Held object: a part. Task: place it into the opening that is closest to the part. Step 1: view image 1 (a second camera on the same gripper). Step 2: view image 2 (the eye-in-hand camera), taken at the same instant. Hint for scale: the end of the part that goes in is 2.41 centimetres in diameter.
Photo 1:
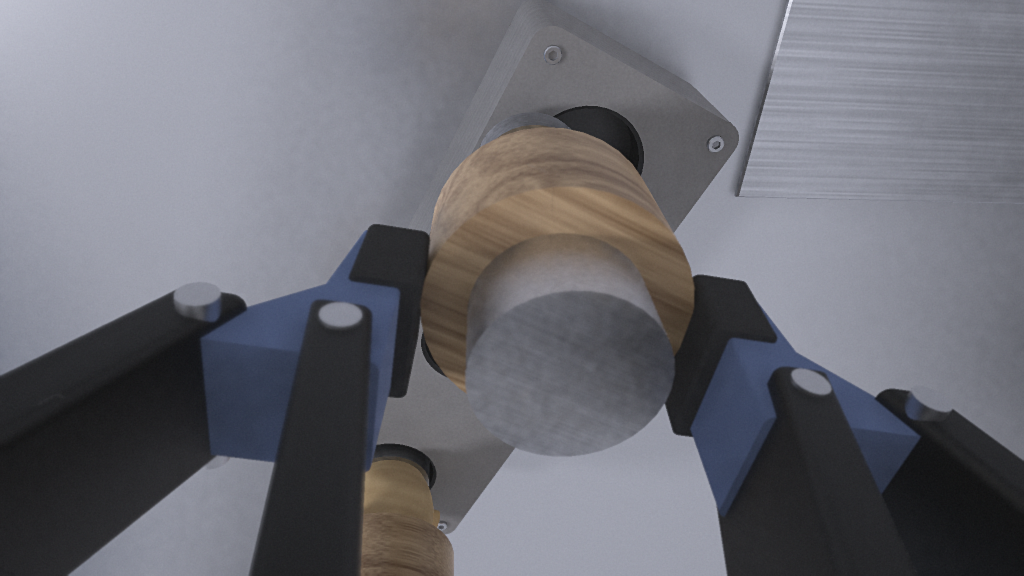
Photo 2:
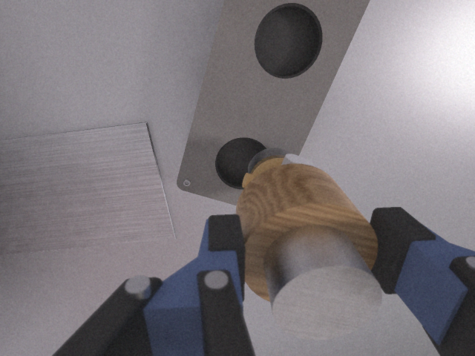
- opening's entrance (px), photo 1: [583, 165]
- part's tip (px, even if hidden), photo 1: [528, 160]
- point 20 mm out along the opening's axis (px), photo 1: [600, 203]
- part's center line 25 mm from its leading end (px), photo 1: [537, 204]
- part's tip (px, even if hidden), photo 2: [270, 167]
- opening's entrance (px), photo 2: [243, 164]
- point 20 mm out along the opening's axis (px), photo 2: [244, 181]
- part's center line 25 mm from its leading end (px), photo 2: [280, 193]
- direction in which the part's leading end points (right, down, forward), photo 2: [-0.02, -0.46, 0.89]
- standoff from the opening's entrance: 3 mm
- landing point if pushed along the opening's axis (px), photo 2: [270, 165]
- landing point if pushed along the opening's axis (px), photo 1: [527, 155]
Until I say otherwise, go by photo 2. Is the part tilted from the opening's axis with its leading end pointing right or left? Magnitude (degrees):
left, 2 degrees
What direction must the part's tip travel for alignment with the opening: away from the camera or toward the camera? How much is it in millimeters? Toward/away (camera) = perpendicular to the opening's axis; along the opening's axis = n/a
toward, 4 mm
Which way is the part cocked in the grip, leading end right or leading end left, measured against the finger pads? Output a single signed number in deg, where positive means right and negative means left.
+2
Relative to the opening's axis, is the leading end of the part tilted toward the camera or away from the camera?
toward
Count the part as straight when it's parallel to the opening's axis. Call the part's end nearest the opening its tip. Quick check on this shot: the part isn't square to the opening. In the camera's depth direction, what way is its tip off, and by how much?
Toward the camera, 3°
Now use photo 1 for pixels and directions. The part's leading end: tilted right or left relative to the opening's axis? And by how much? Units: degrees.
right, 1 degree
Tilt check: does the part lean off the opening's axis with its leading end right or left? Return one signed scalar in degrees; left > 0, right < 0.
-1
